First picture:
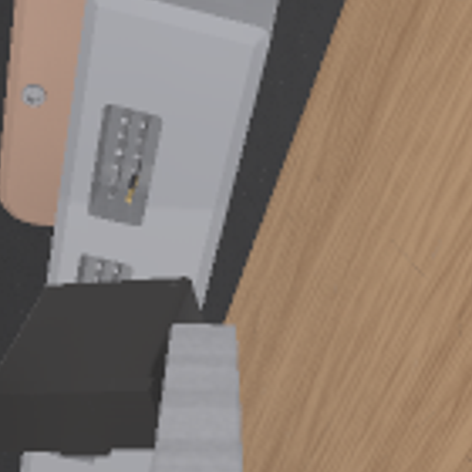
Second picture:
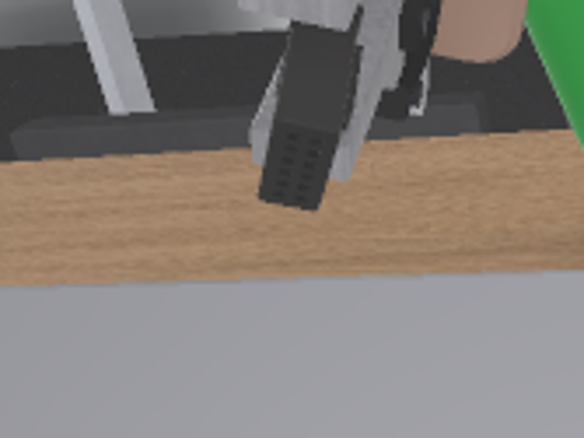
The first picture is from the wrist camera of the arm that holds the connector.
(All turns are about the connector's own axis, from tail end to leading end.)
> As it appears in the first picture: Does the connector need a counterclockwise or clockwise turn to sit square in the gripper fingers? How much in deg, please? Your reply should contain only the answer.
clockwise, 11.0°
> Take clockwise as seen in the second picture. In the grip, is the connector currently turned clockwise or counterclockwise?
clockwise
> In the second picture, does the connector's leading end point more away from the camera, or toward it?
toward
